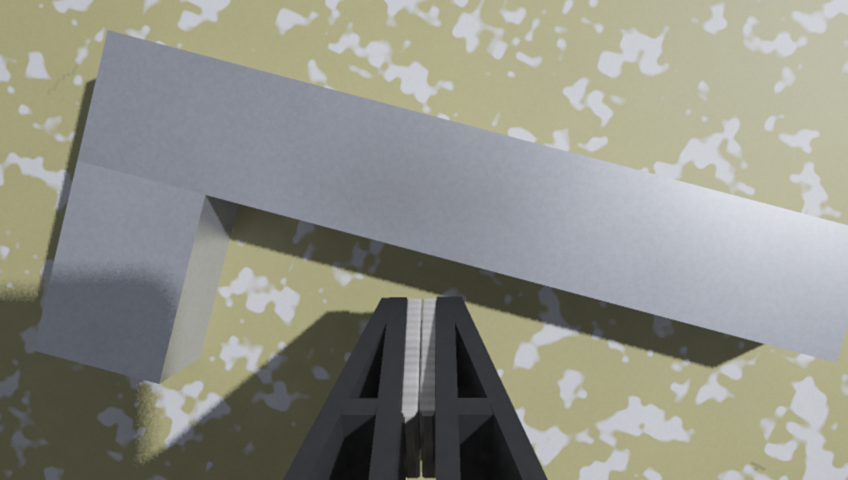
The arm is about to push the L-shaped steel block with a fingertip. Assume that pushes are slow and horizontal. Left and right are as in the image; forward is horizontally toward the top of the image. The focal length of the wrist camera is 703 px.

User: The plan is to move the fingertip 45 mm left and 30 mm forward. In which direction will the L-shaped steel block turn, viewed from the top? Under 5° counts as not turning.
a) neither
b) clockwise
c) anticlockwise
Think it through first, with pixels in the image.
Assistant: The push goes from [422, 329] to [128, 137].
In the image, it goes mostly left.
The center of mass is at [402, 211].
The push's line passes below the center of mass.
Pushing left, below the center of mass, turns it clockwise.
Answer: b
